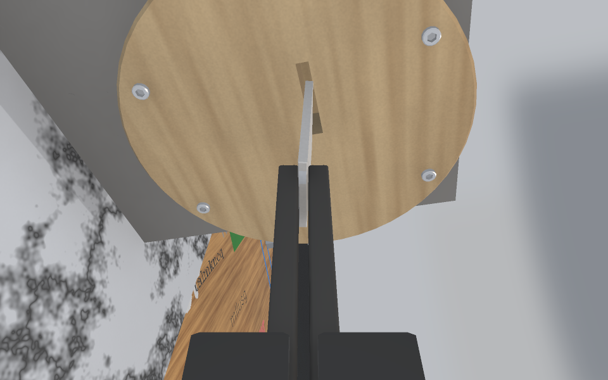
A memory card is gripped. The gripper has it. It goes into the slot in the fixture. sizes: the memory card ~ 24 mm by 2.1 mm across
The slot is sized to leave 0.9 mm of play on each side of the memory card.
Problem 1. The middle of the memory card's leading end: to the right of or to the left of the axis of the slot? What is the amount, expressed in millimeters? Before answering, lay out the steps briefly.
Leading end at (309, 115), slot at (310, 100)
Gap along the axis ≈ 9.3 mm
Pushed straight in, it lands at (308, 99)
Its miss has a component of 1.4 px left
Scale that way ≈ 3.2 px/mm
Offset = 1.4 / 3.2 = 0.4 mm
Answer: Left, 0.4 mm
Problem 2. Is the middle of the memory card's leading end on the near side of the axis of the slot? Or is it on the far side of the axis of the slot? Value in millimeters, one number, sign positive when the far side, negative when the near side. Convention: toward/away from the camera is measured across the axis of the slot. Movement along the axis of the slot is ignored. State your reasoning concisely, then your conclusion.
Leading end at (309, 115), slot at (310, 100)
Gap along the axis ≈ 9.3 mm
Pushed straight in, it lands at (308, 99)
Its miss has a component of 1.4 px to the near side
Scale that way ≈ 2.82 px/mm
Offset = 1.4 / 2.82 = 0.5 mm
Answer: -0.5
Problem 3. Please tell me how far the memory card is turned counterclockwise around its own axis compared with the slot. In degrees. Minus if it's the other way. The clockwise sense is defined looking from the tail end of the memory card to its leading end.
-11
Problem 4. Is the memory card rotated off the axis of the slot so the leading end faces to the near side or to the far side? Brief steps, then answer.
Leading end at (309, 115)
30 mm back along its center line: (303, 191)
If it were straight, that would be at (310, 184)
The difference has a component of 7.4 px to the far side
At about 2.99 px/mm, that's 7.4 / 2.99 = 2.5 mm
Its tail end leans asin(2.5 / 30) = 5° that way, so its leading end points to the near side
Answer: Near side
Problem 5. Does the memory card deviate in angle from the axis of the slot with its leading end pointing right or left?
Right
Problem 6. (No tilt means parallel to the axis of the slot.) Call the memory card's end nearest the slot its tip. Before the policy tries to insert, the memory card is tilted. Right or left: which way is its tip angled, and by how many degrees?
Right, 3 degrees
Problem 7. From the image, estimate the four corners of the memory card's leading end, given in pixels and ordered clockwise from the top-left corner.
(305, 80), (313, 80), (312, 146), (305, 146)
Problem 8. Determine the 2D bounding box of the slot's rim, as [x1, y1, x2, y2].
[295, 61, 323, 134]
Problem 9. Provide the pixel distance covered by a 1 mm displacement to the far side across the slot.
2.8
